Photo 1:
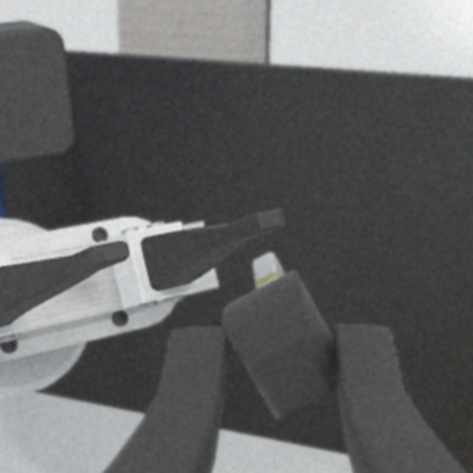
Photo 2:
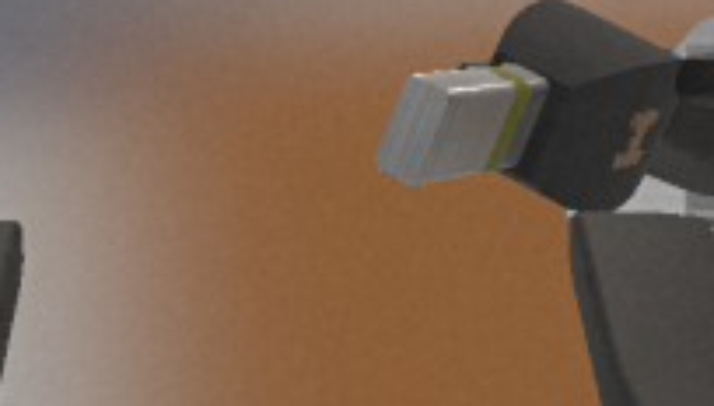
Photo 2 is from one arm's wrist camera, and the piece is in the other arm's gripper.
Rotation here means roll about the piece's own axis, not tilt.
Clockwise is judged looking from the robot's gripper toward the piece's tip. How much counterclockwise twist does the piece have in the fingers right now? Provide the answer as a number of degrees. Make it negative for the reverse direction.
27
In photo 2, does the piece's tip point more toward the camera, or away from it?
Toward
